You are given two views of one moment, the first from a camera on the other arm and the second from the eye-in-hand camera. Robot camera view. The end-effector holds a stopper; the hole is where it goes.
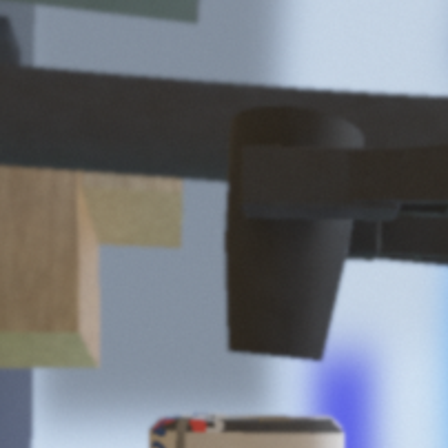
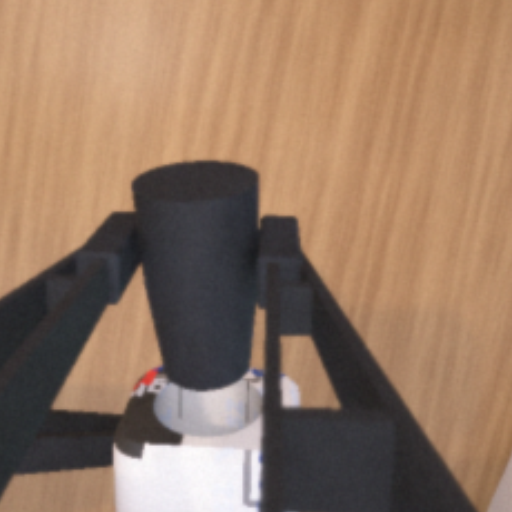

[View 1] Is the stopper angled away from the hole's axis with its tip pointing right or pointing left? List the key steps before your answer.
Tip at (275, 356)
30 mm back along its center line: (294, 168)
If it were straight, that would be at (277, 170)
The difference has a component of 16.0 px right
At about 6.23 px/mm, that's 16.0 / 6.23 = 2.6 mm
Its rear end leans asin(2.6 / 30) = 5° that way, so its tip points left
Final answer: Left
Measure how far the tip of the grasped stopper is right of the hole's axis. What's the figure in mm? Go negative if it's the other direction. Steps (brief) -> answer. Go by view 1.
Tip at (275, 356), hole at (252, 417)
Gap along the axis ≈ 10.1 mm
Pushed straight in, it lands at (274, 417)
Its miss has a component of 21.7 px right
Scale that way ≈ 6.07 px/mm
Offset = 21.7 / 6.07 = 3.6 mm
Final answer: +3.6
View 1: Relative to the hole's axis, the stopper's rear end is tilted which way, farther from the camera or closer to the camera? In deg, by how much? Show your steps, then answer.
If it were straight, the stopper would be seen about 94° from end-on
It's seen about 91° from end-on
Its rear end leans 94 - 91 = 3° closer to the camera, so its tip points farther from the camera
Final answer: Closer, 3°
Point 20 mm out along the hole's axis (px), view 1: (254, 295)
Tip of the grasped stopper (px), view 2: (207, 363)
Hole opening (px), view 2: (209, 402)
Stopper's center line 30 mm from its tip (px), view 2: (197, 209)
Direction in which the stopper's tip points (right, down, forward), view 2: [0.04, 0.96, 0.28]
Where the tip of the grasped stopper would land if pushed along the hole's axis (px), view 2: (207, 413)
